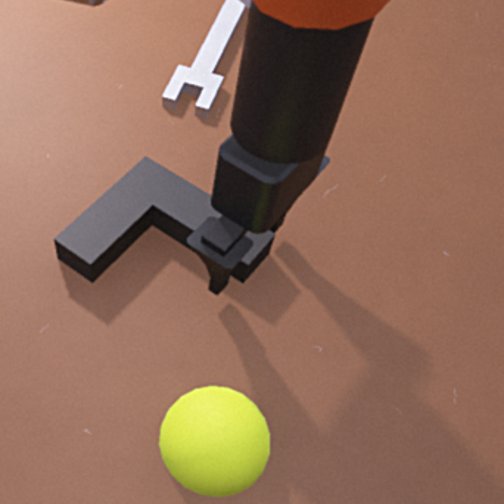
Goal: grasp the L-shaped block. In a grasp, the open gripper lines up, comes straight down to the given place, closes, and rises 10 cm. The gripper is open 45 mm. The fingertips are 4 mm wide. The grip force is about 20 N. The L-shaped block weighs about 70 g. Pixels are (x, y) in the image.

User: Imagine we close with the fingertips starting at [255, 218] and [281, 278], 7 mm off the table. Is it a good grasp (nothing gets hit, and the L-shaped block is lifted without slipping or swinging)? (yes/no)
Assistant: no
